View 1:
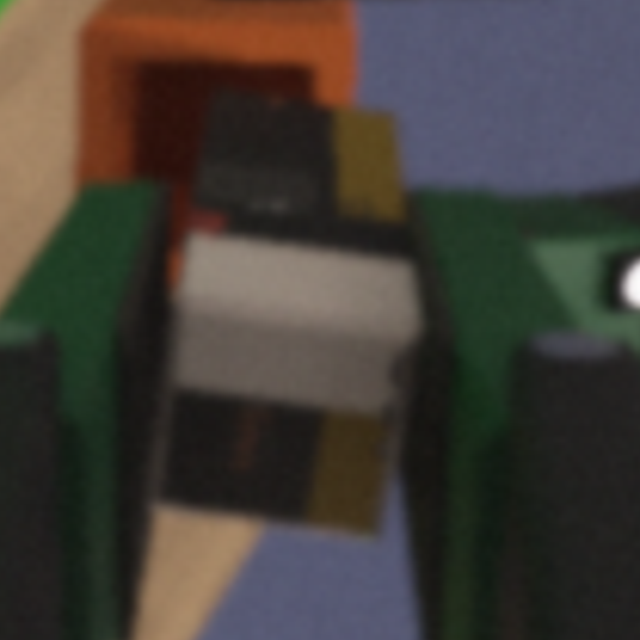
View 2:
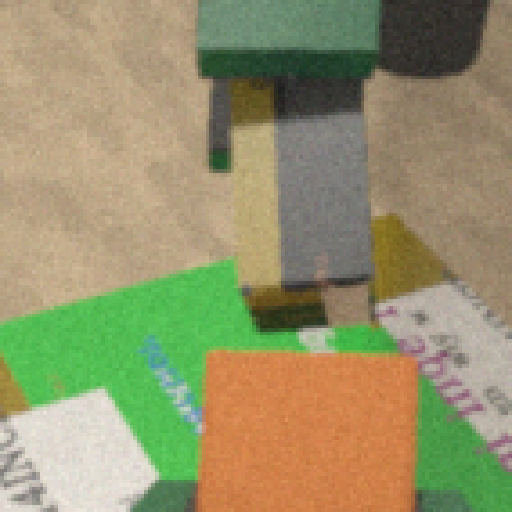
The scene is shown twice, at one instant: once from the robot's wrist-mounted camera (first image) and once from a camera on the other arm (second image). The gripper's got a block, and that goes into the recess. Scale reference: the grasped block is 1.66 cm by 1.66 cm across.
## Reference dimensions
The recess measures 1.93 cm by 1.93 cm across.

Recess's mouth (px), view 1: (212, 159)
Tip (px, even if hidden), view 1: (290, 183)
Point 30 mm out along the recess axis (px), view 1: (193, 236)
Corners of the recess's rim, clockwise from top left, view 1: (115, 56), (317, 63), (307, 259), (111, 251)
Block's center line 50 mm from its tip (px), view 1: (281, 412)
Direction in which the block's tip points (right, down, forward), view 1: [0.10, -0.37, 0.92]
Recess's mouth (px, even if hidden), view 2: (310, 384)
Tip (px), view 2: (310, 310)
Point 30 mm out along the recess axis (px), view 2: (320, 176)
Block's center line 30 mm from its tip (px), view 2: (300, 96)
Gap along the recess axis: 8 mm
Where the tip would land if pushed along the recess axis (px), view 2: (308, 366)
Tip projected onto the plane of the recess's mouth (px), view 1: (291, 165)
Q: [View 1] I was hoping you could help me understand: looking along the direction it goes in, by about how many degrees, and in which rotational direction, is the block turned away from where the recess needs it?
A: 5.9° clockwise
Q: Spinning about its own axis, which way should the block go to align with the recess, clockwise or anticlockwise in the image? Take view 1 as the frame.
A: It should go anticlockwise.
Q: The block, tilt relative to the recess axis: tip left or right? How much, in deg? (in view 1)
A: Left, 0.2 degrees
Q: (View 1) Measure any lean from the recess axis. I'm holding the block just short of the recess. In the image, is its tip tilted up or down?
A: Up
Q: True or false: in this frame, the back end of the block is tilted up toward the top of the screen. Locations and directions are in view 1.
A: False
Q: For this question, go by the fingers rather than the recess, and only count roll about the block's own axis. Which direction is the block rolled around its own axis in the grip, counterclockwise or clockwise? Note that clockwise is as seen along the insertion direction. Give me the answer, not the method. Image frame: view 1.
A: Clockwise
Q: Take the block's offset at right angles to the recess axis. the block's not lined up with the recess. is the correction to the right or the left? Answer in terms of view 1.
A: to the left
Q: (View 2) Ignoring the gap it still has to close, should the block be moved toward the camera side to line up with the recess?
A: No
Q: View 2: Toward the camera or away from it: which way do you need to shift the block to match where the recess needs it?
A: Away
